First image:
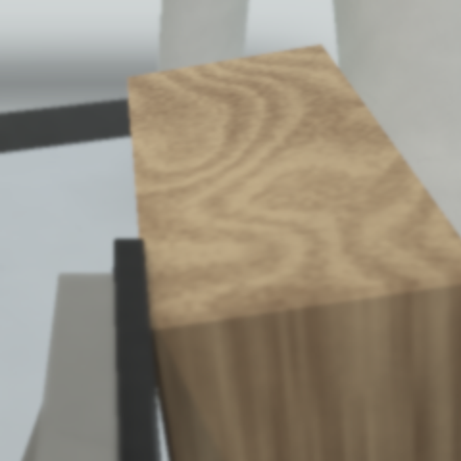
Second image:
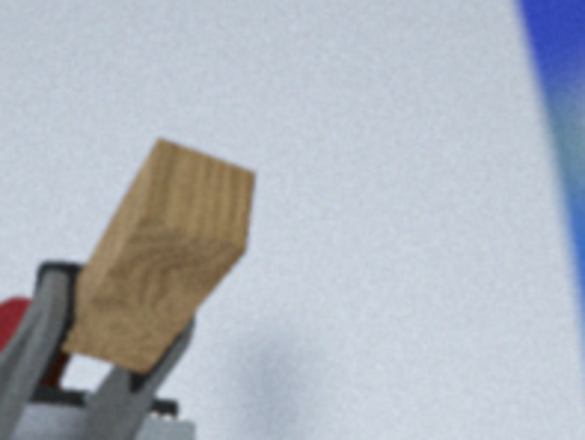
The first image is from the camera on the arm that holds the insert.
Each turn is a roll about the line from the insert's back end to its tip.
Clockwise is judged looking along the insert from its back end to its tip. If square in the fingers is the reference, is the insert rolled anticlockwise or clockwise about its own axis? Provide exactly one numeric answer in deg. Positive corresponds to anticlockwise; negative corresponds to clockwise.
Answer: 10
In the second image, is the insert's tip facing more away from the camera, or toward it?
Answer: Toward
